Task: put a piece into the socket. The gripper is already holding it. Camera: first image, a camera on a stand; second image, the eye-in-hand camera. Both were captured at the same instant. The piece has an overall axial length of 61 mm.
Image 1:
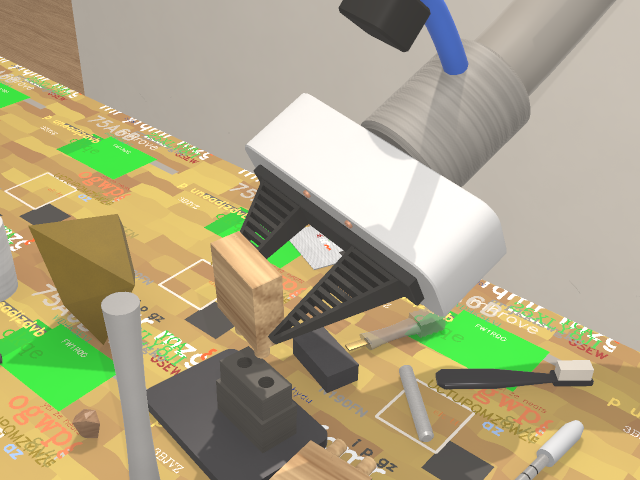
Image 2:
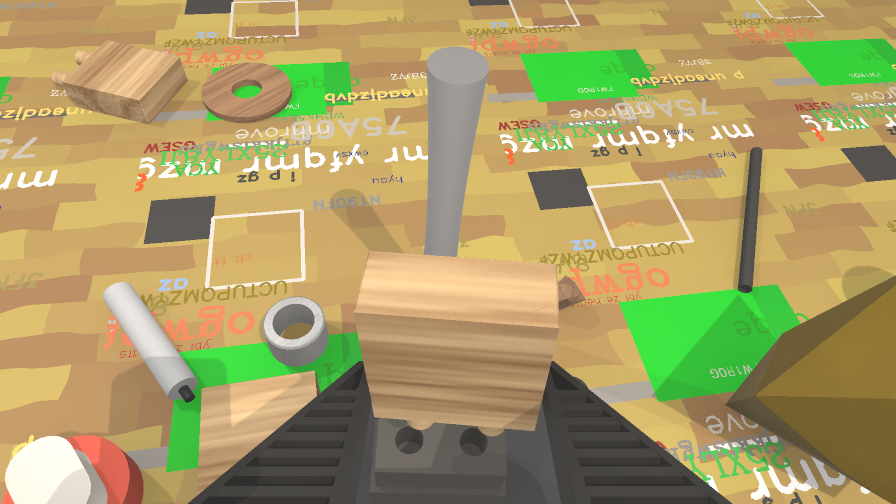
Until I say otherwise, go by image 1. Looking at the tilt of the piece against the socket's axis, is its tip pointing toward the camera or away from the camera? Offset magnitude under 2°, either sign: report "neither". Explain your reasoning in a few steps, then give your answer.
Tip at [252, 341]
50 mm back along its center line: [246, 274]
If it were straight, that would be at [250, 268]
The difference has a component of 6.2 px toward the camera
At about 1.15 px/mm, that's 6.2 / 1.15 = 5.4 mm
Its top leans asin(5.4 / 50) = 6° that way, so its tip points away from the camera
Answer: away
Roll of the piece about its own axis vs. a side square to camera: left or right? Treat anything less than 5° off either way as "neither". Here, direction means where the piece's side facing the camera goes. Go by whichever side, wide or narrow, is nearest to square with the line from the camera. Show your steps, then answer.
Across its tip, its midline runs from [246, 345] to [258, 338]
Square to the camera, that would run from [244, 342] to [259, 341]
So it's rolled about 28° right
Answer: right
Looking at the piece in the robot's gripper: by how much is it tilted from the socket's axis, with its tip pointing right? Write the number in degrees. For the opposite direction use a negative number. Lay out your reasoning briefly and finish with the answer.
Tip at [252, 341]
50 mm back along its center line: [246, 274]
If it were straight, that would be at [250, 268]
The difference has a component of 3.8 px left
At about 1.96 px/mm, that's 3.8 / 1.96 = 1.9 mm
Its top leans asin(1.9 / 50) = 2° that way, so its tip points right
Answer: 2
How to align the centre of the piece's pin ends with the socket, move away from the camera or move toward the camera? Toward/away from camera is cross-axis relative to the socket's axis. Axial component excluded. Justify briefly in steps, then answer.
Image 1: tip at [252, 341], socket at [255, 372]
Image 2: tip at [455, 420], socket at [441, 440]
Let g be the gap along the axis, d the offset away from image 1's camera, and s the offset to the right in image 1
s ≈ -1.1 mm
In image 1 it looks 16.6 mm out along the axis: 0.73 g + 0.68 d = 16.6
In image 2 it looks 3.1 mm across the axis (right is positive): 0.89 d - 0.45 s = 3.1
Solving: g = 20.0 mm, d = 2.9 mm
Answer: toward
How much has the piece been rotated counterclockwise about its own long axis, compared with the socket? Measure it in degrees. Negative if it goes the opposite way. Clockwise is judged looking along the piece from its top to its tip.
-5
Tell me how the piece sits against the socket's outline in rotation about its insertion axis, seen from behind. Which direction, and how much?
Clockwise, 5 degrees
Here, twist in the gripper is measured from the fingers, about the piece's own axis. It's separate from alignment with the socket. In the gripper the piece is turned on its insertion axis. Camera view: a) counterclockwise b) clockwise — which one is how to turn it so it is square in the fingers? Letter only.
a
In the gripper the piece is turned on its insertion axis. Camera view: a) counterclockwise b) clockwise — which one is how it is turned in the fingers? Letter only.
b
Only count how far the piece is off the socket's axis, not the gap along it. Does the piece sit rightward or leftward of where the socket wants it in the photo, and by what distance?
Leftward, 1.1 mm
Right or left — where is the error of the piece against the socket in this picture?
Left
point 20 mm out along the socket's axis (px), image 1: [254, 345]
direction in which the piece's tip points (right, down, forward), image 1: [0.01, 0.76, 0.65]
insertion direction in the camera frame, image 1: [-0.02, 0.83, 0.56]
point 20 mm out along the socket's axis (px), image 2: [445, 417]
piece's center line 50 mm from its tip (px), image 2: [458, 317]
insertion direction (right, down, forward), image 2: [-0.07, 0.60, 0.80]
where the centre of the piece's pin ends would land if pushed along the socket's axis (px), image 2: [451, 443]
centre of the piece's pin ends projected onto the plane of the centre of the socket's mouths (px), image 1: [253, 368]
